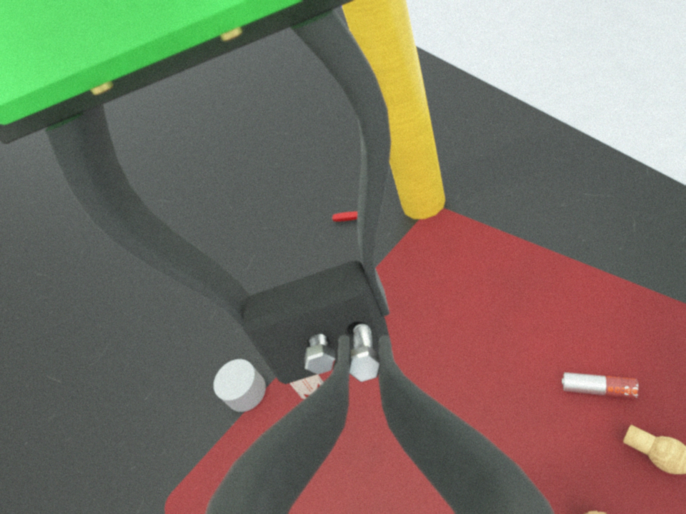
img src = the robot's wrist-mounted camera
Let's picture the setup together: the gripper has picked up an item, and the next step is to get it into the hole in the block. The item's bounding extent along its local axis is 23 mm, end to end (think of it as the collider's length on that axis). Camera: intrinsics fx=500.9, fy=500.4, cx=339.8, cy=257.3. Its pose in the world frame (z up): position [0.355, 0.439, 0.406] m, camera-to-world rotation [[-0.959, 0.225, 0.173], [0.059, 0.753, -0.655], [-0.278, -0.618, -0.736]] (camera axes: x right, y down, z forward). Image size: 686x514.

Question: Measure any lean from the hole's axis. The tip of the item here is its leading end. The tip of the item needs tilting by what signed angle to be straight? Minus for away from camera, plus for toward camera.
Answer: +18°
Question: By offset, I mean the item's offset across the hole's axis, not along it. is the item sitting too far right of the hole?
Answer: yes
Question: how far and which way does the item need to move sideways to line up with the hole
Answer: 1.6 mm left
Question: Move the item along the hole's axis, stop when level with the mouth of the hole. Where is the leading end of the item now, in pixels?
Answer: (361, 329)
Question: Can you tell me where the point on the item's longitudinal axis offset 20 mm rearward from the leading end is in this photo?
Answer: (363, 362)
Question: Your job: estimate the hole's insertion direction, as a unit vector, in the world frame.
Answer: [0.09, -0.98, -0.19]
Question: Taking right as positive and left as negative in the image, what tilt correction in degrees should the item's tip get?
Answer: -3°
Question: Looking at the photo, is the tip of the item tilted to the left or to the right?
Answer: To the right.
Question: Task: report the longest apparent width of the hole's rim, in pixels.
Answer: 20 px
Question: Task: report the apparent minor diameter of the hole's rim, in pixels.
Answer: 14 px
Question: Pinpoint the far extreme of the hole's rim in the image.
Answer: (358, 336)
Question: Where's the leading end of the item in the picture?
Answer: (362, 331)
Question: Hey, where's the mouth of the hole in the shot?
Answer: (357, 330)
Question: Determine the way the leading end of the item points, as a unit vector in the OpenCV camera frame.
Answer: [0.01, -0.34, 0.94]
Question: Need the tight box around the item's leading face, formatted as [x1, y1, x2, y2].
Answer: [353, 324, 370, 339]
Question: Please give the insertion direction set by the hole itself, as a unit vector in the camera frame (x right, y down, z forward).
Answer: [-0.09, -0.60, 0.80]
